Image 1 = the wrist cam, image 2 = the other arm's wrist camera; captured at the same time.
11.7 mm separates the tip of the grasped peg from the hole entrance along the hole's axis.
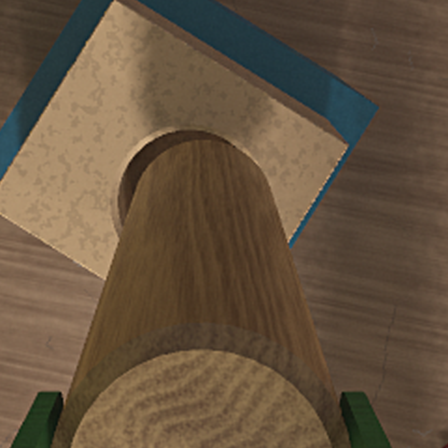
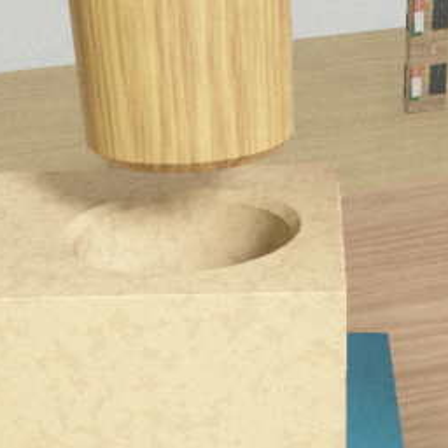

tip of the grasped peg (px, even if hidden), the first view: [203, 208]
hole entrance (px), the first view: [189, 203]
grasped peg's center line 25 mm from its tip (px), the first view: [203, 240]
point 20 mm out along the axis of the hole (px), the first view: [187, 226]
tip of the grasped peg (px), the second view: [190, 146]
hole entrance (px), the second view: [181, 227]
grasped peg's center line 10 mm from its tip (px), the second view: [185, 78]
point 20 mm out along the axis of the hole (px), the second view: [170, 96]
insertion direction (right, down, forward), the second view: [0.05, 0.85, 0.53]
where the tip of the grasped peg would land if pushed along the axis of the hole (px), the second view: [196, 219]
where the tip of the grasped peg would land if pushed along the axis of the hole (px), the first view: [203, 195]

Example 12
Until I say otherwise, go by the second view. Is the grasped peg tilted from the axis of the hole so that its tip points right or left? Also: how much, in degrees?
0°

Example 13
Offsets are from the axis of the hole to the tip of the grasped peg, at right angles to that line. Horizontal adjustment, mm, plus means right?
-2.5 mm

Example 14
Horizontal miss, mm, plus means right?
2.5 mm

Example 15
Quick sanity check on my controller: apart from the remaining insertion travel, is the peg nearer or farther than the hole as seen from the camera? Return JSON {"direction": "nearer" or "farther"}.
{"direction": "farther"}

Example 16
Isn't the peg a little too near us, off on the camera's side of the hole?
No

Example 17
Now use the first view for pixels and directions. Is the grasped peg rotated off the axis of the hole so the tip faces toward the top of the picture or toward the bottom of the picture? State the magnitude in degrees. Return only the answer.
0°

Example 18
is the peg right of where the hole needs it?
yes
